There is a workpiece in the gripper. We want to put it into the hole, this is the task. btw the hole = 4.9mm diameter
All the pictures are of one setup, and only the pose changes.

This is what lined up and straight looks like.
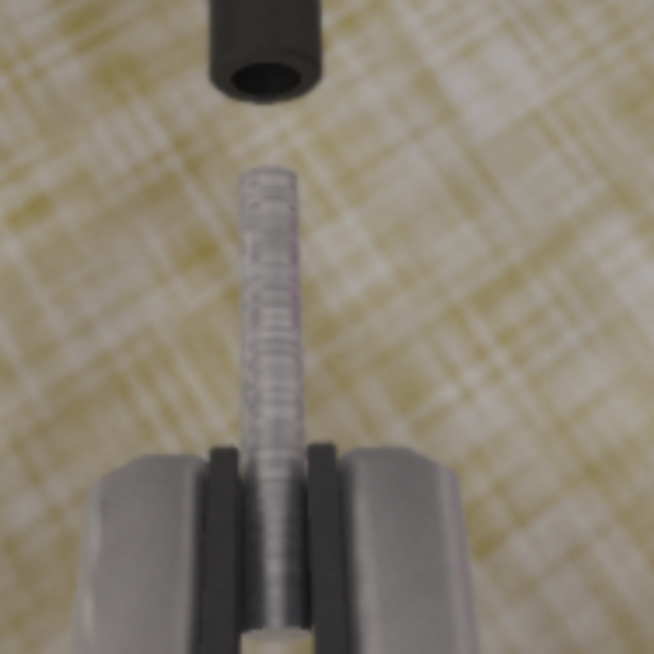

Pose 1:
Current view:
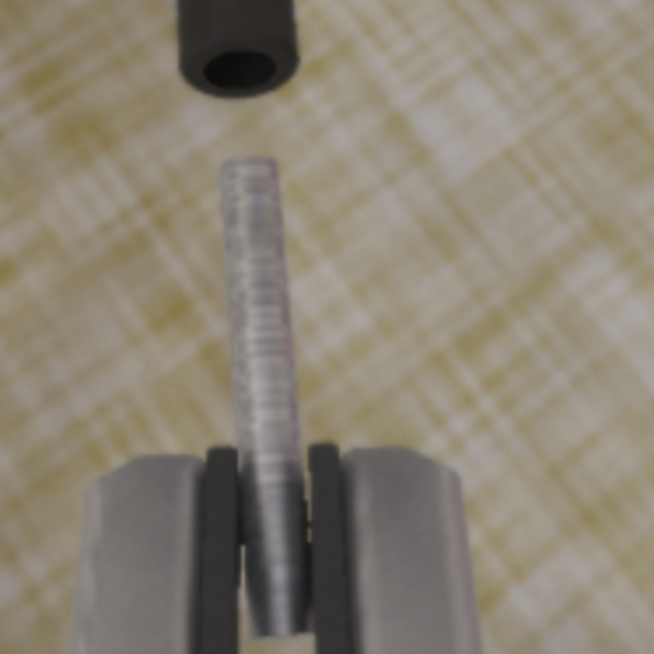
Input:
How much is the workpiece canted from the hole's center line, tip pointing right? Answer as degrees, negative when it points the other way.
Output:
0
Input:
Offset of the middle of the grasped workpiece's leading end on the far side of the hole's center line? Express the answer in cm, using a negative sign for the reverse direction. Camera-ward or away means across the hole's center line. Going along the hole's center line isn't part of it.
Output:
+0.27
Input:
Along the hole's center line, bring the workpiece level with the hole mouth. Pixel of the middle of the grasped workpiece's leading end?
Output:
[242, 91]
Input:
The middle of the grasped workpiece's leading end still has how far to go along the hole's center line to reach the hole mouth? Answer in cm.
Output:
0.57 cm
